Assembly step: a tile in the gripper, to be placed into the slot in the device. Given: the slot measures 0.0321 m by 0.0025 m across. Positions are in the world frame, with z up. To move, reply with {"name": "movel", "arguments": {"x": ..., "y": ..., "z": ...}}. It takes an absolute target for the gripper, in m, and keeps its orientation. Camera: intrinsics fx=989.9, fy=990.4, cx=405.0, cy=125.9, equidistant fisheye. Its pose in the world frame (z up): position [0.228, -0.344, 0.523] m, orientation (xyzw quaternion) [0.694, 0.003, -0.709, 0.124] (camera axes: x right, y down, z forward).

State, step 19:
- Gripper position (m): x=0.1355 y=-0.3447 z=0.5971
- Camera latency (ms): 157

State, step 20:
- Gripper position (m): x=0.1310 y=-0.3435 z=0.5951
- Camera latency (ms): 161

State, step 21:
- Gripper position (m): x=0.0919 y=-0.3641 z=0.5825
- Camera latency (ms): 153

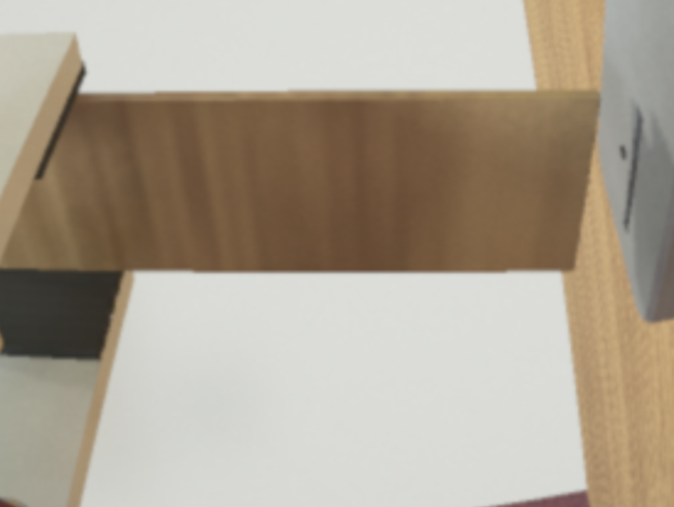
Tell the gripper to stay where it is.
{"name": "movel", "arguments": {"x": 0.0919, "y": -0.3641, "z": 0.5825}}
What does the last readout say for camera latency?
153 ms
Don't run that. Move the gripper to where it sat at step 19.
{"name": "movel", "arguments": {"x": 0.1355, "y": -0.3447, "z": 0.5971}}
